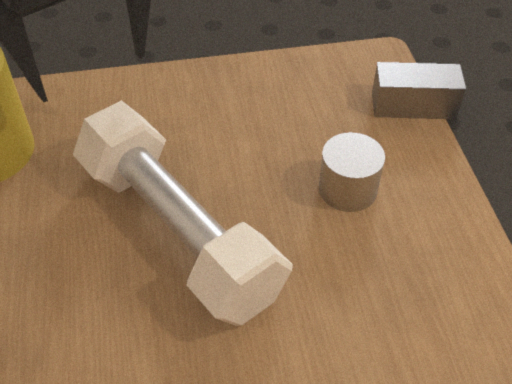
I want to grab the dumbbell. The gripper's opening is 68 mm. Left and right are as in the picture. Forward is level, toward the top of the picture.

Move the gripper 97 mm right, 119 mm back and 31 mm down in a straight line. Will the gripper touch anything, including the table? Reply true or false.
false
